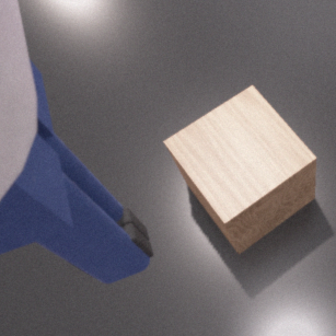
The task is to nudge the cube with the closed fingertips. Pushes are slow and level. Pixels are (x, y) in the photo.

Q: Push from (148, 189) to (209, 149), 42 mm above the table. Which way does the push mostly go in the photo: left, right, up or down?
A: right

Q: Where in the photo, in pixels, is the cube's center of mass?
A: (245, 171)

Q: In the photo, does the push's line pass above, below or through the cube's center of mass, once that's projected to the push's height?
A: Above it

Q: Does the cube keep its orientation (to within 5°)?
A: No
